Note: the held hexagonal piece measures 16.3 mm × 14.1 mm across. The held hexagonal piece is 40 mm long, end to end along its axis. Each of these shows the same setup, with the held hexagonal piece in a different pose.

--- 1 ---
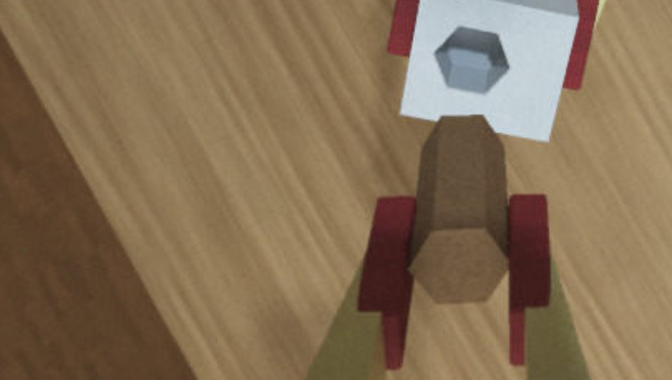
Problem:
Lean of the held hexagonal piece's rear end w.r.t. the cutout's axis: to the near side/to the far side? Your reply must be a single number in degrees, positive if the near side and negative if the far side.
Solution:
0
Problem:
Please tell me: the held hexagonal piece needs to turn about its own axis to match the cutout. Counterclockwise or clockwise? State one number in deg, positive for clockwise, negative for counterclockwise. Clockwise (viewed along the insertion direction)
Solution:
12
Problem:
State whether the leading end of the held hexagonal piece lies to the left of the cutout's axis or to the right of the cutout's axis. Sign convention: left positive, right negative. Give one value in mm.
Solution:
-1.0
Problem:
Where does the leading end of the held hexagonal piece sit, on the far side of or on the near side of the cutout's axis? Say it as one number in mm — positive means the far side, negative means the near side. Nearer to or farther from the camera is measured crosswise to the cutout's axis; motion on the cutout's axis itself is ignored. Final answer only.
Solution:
6.2

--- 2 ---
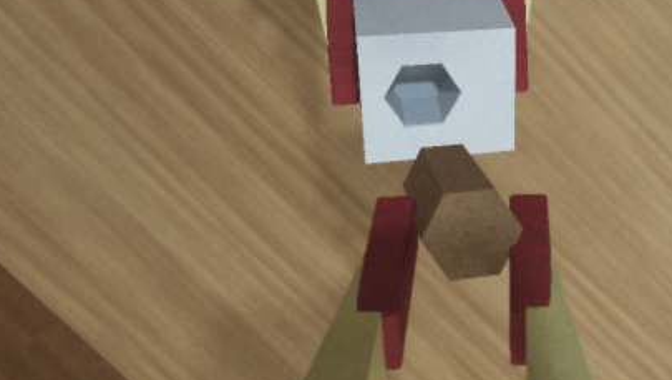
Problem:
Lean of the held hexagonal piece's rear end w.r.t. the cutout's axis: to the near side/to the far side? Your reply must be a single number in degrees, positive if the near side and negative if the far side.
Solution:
18
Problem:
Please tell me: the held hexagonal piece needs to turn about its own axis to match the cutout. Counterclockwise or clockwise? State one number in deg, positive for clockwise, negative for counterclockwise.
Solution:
0
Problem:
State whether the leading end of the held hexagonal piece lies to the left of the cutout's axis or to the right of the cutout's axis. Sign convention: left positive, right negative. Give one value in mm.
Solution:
-0.3
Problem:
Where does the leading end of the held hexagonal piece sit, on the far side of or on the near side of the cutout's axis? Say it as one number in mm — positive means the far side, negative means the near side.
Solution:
4.2

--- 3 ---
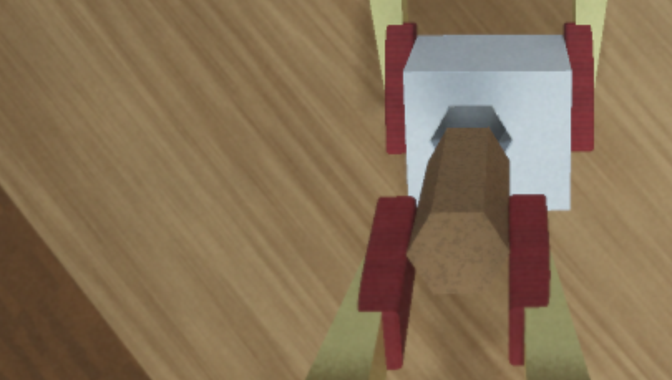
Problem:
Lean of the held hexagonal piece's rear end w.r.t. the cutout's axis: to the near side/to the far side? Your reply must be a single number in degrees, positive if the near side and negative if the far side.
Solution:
0
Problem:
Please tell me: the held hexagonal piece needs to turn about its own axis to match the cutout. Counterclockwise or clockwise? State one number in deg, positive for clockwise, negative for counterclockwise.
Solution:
0
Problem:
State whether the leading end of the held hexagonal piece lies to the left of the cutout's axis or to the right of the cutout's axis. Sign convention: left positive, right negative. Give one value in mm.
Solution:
0.0
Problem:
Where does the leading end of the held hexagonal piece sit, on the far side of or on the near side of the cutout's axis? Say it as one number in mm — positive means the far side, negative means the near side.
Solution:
0.0

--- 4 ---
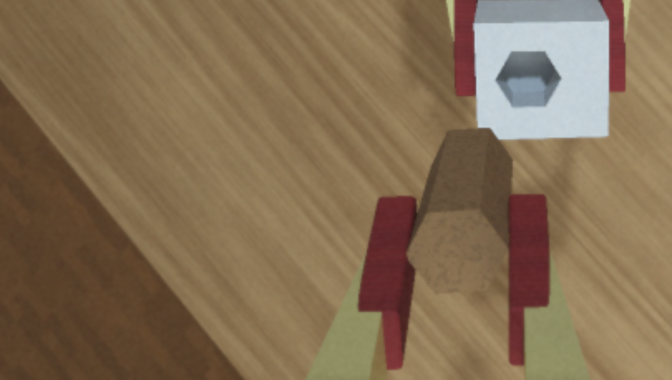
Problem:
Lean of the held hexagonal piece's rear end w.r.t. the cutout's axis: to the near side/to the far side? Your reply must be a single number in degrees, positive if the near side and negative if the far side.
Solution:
0
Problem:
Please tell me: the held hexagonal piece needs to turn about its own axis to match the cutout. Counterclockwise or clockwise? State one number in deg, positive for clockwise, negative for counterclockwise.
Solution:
3
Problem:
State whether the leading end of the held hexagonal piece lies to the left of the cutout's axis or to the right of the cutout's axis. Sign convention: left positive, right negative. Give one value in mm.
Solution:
12.3
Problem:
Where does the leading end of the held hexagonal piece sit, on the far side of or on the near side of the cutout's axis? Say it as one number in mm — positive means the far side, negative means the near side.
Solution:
0.9

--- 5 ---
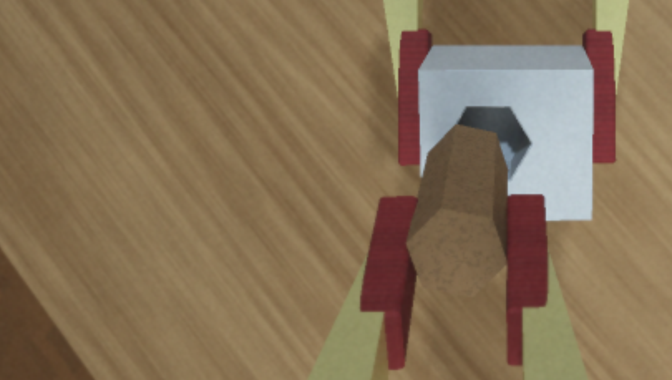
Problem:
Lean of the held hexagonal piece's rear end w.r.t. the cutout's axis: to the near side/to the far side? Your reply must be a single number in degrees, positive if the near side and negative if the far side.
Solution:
-5
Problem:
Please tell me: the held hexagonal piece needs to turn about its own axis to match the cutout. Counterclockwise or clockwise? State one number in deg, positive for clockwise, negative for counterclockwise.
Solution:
-14
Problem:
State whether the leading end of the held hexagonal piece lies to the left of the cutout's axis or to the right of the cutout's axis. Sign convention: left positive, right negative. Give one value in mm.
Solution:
3.5
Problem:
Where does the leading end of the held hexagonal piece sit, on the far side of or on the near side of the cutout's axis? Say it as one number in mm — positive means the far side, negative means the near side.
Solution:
3.3

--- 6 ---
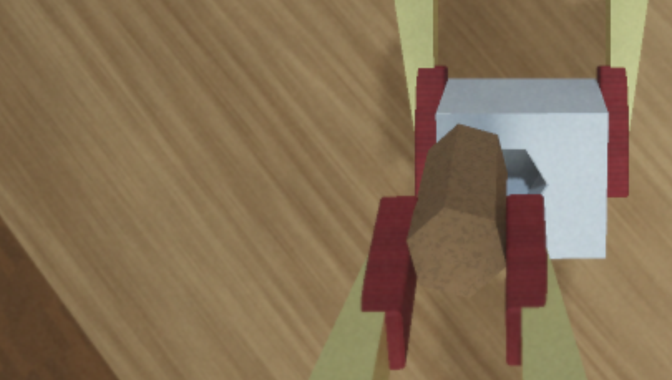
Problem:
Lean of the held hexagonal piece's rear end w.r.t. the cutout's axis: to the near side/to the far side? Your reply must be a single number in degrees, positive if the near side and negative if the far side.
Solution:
-3
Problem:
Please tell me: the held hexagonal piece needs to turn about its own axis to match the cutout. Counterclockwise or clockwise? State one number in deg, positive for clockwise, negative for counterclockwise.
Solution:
-17
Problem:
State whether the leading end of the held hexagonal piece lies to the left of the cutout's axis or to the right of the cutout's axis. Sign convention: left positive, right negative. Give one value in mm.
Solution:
7.9
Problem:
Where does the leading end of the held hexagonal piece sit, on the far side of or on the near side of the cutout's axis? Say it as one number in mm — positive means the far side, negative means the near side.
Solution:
-5.5
